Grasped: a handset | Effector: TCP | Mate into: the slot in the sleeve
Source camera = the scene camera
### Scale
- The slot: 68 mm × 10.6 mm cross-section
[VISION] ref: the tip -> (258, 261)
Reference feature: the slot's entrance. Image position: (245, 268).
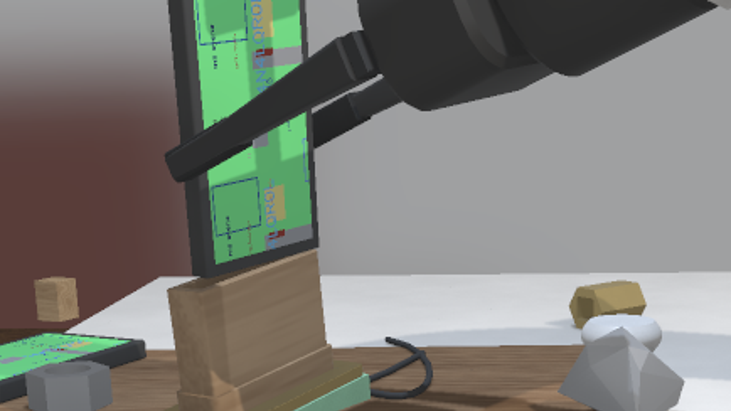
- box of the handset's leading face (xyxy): [191, 244, 320, 279]
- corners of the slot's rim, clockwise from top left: (180, 287), (285, 249), (304, 251), (200, 289)
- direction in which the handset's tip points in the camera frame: [0.03, 0.93, 0.36]
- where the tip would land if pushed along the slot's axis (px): (258, 263)

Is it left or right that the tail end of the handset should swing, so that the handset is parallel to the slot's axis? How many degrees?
2.5° left

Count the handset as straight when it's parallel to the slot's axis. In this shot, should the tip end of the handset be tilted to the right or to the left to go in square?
It should be tilted to the right.

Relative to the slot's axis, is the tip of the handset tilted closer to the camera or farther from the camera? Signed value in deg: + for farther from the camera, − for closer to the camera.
0.8

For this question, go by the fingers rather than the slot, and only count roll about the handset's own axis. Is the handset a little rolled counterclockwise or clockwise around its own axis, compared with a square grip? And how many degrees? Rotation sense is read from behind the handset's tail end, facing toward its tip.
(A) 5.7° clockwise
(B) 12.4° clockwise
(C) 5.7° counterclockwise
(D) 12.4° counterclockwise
A

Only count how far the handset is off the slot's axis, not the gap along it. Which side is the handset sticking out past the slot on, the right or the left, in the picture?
right

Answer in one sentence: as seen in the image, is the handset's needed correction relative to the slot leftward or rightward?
Its needed correction is leftward.

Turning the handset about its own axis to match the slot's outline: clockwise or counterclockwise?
counterclockwise

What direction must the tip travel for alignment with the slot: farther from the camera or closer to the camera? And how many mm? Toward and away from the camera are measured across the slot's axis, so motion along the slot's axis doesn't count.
Unclear from this view: probably between 13 mm closer and 1 mm farther. A closer look or another angle would help.
